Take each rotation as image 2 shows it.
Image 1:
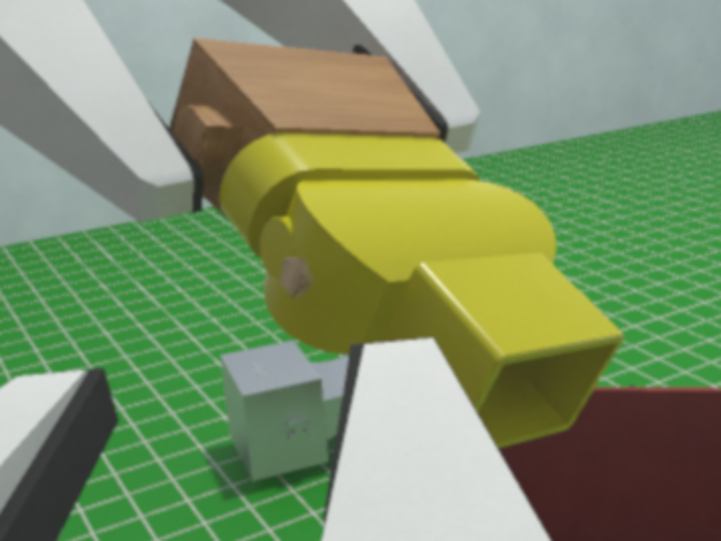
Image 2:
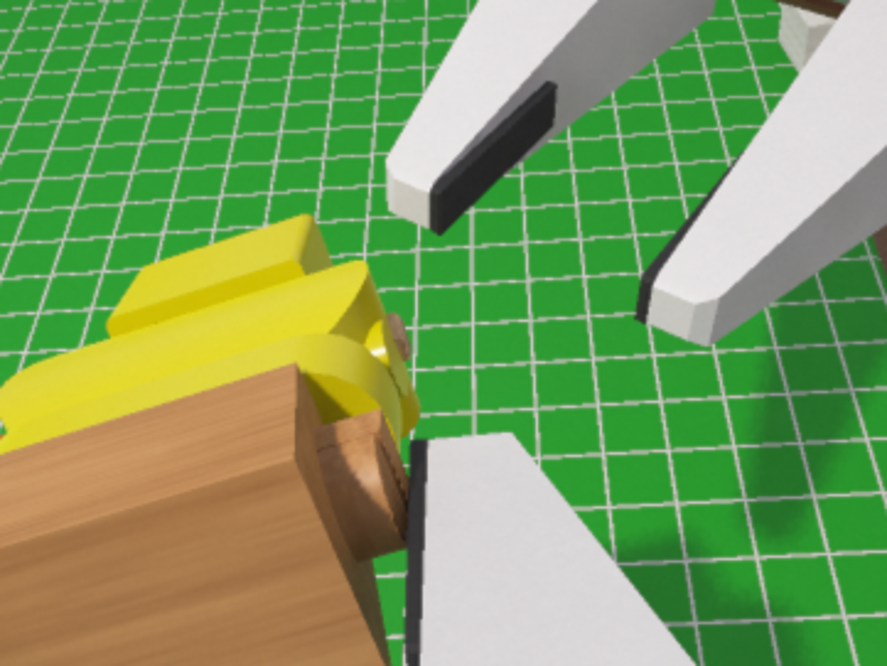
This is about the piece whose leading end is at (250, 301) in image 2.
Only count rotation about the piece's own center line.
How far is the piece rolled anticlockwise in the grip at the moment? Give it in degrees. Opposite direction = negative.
+13

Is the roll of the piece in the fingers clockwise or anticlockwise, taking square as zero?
anticlockwise
